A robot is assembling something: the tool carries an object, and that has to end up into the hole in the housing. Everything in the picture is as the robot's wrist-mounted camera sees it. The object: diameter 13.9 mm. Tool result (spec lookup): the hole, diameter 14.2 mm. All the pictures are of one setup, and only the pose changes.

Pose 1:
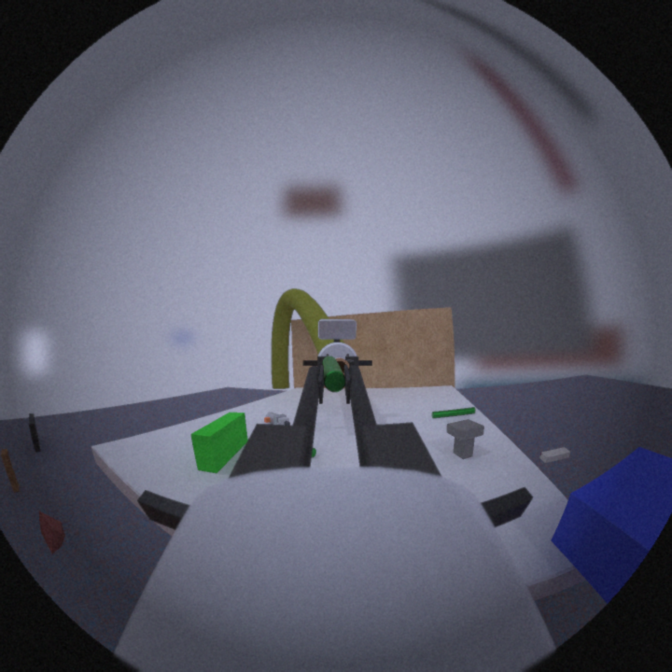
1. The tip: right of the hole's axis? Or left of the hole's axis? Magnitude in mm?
left, 11 mm
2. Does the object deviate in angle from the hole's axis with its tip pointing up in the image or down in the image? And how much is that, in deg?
up, 5 deg
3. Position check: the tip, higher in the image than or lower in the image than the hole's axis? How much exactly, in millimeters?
higher, 6 mm

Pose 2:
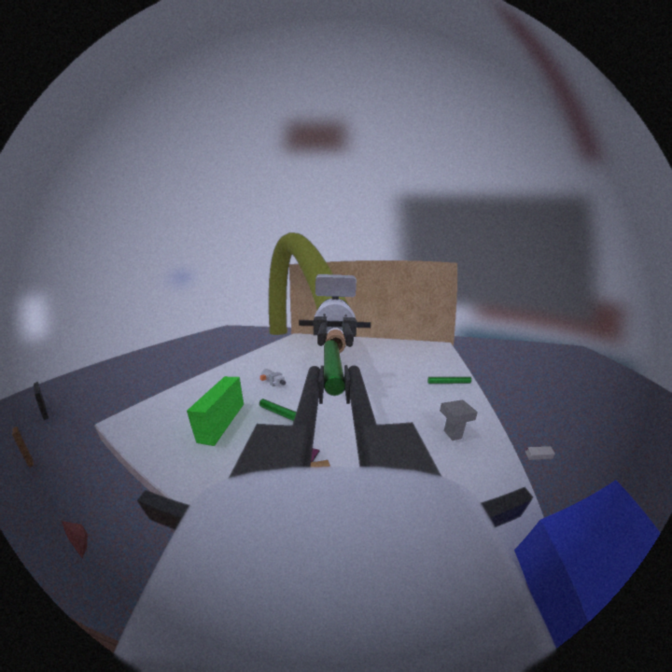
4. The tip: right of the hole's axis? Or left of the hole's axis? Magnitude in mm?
left, 5 mm
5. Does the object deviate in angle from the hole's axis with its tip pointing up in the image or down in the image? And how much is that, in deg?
up, 2 deg
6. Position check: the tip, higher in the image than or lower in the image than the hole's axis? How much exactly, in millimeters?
lower, 1 mm

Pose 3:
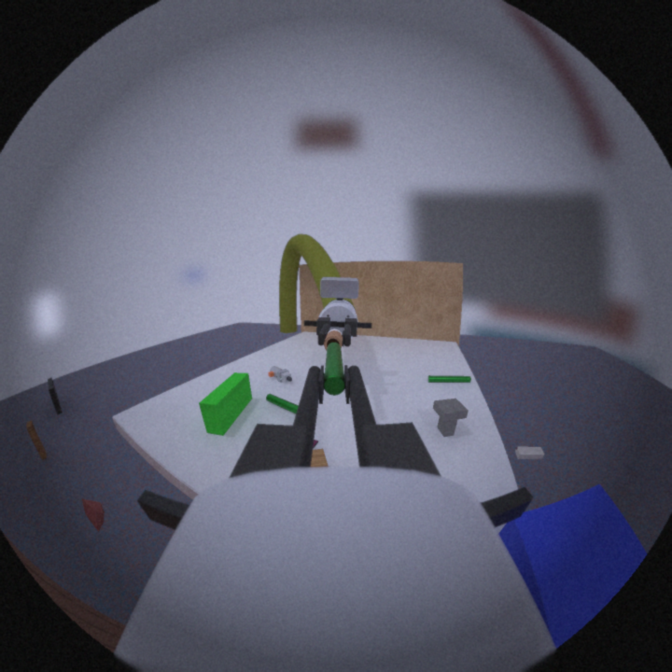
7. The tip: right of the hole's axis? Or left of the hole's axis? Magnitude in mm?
right, 3 mm
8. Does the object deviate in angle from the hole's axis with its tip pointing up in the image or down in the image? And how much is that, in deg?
down, 1 deg
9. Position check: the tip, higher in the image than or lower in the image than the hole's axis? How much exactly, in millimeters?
higher, 3 mm

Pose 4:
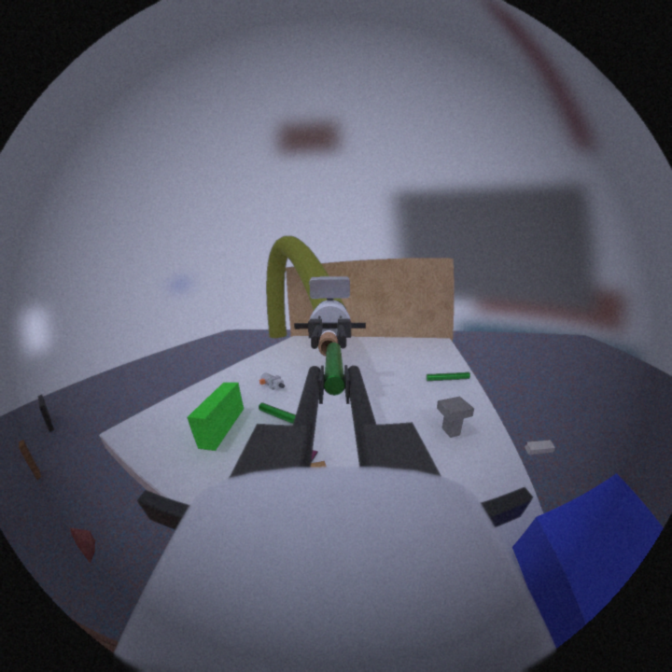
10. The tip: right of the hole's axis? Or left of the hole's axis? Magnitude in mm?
right, 6 mm
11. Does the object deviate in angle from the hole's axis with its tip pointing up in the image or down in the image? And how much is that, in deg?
0 deg
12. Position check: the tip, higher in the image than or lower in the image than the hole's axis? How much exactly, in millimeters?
0 mm

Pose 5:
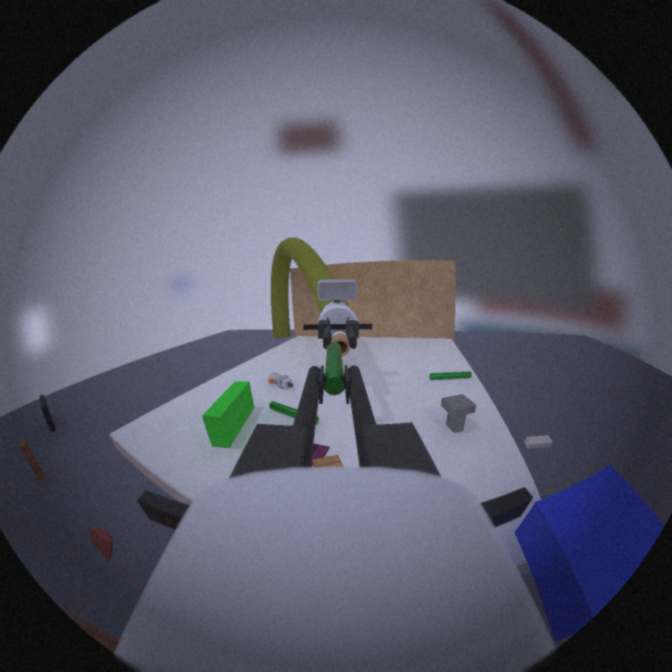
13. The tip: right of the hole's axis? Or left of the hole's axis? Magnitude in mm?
left, 7 mm
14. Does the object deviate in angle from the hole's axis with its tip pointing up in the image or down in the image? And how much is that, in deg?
0 deg
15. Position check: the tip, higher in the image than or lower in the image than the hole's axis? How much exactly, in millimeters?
higher, 4 mm

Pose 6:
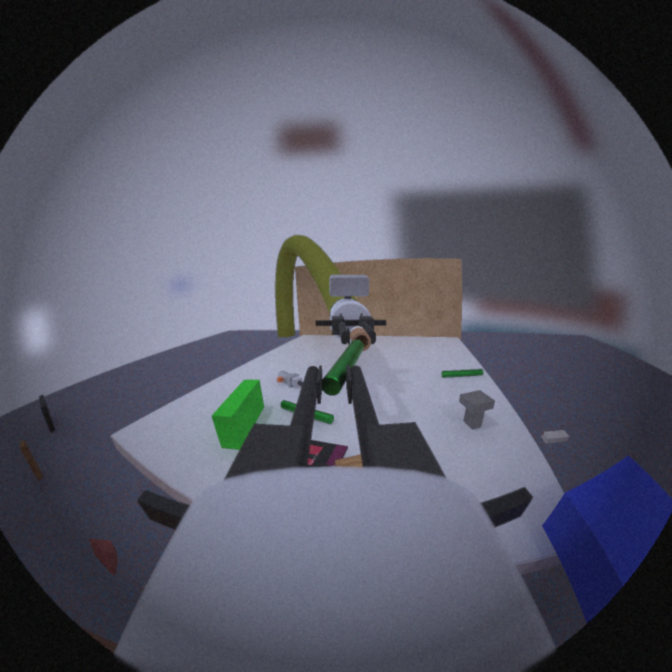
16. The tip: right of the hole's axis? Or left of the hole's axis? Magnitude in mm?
left, 6 mm
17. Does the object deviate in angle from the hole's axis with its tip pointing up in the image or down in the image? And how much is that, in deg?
up, 3 deg
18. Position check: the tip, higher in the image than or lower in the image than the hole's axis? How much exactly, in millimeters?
lower, 1 mm

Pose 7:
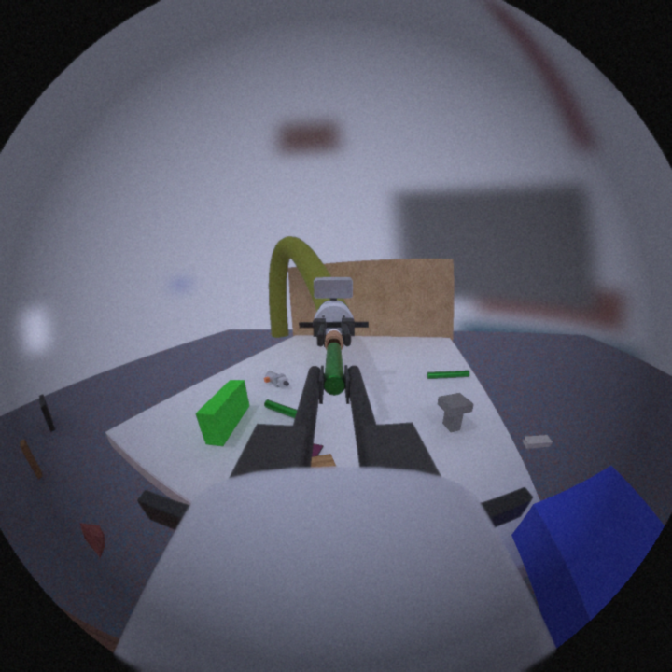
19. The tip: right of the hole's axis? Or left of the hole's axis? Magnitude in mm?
0 mm
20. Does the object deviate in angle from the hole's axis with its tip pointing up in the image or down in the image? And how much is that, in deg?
0 deg
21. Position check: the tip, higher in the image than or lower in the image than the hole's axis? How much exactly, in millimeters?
0 mm

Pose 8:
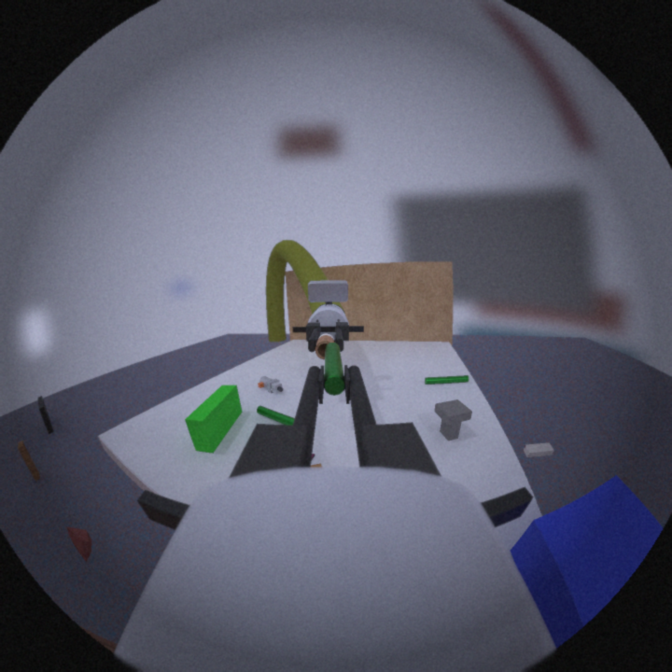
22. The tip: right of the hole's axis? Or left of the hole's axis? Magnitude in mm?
right, 8 mm
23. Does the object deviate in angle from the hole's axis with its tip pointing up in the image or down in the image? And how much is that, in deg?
up, 1 deg
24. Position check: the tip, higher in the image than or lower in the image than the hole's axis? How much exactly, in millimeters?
higher, 3 mm
